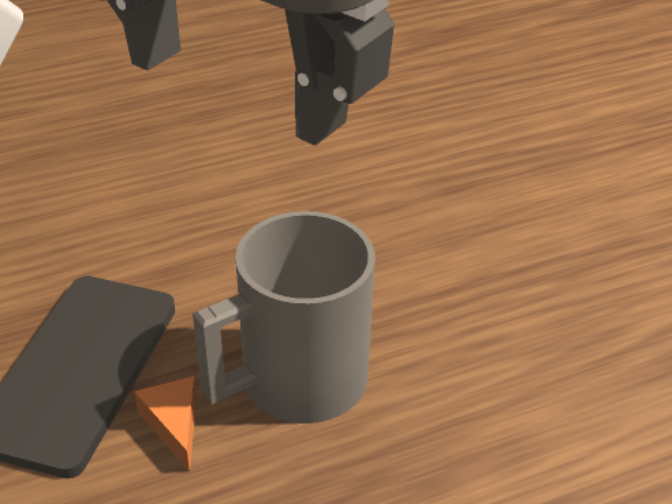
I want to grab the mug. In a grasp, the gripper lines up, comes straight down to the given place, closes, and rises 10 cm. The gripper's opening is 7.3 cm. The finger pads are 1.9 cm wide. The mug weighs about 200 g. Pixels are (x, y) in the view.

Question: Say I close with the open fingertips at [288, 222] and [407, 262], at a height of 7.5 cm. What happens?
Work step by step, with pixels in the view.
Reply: Way in: clear.
The fingers overlap it by 1.8 cm from their tips.
They meet a corner or a slope.
That's too steep for friction to hold.
Answer: It slips out as the fingers close.
